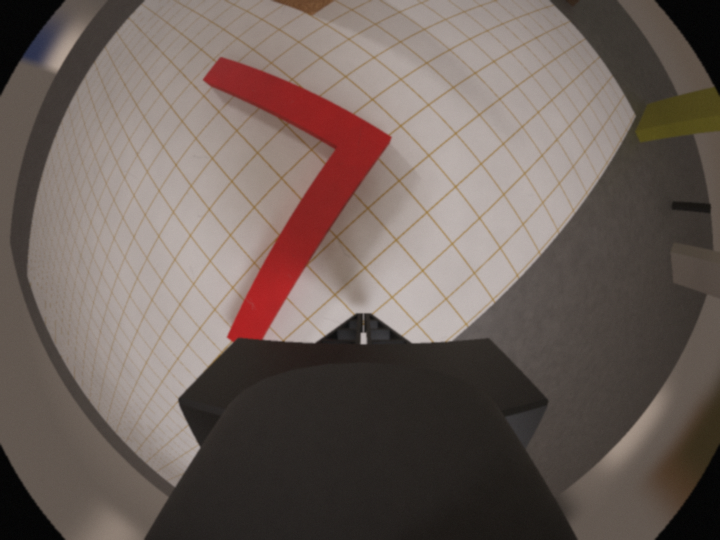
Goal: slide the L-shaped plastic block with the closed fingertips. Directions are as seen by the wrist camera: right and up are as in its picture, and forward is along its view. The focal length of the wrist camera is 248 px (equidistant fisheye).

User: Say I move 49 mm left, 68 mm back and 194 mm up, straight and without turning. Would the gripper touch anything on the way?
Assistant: No.

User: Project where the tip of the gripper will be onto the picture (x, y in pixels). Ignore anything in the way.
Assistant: [286, 6]

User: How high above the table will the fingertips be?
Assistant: 37 mm

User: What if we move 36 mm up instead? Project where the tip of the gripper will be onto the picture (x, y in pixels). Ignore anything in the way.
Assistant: [363, 258]
